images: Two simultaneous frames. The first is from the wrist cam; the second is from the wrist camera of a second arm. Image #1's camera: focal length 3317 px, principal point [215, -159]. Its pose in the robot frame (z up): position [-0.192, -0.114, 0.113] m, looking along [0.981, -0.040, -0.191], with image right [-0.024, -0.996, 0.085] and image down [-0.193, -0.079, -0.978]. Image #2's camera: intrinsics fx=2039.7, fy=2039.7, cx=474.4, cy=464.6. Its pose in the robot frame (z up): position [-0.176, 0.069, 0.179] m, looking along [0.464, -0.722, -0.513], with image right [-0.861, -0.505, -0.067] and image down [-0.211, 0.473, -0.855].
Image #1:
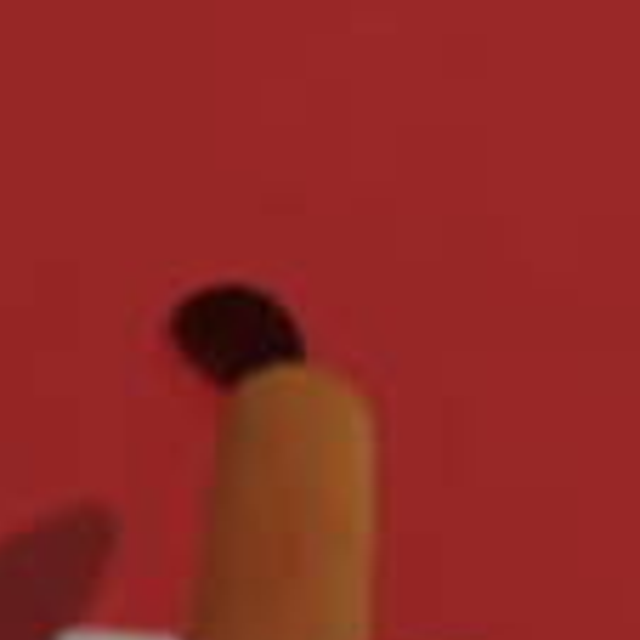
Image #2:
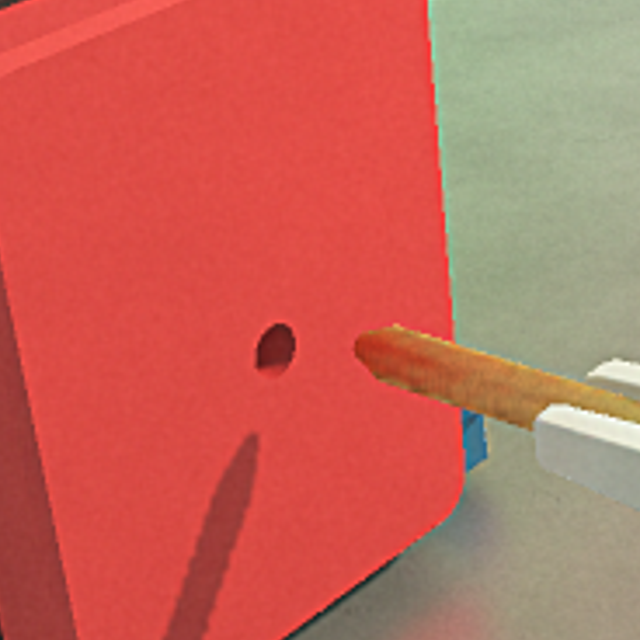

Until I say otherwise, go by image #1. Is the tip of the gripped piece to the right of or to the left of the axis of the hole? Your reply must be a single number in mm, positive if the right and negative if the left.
+3.9
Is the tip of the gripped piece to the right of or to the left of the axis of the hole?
right
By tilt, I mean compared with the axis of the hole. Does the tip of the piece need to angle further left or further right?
Further right
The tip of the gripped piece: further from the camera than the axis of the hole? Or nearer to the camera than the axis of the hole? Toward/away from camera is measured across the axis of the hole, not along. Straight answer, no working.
nearer
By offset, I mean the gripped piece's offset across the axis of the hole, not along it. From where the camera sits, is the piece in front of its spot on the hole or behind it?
in front
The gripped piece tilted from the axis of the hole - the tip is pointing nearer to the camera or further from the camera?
nearer
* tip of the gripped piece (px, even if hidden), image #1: [297, 401]
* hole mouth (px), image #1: [232, 354]
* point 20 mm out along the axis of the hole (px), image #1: [188, 492]
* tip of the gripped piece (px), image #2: [361, 345]
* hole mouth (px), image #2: [275, 351]
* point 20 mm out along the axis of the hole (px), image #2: [388, 388]
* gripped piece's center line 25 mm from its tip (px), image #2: [518, 395]
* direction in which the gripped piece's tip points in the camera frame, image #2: [-0.82, -0.28, 0.50]
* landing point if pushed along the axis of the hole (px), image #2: [295, 324]
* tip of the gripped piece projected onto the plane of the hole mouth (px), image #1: [316, 324]
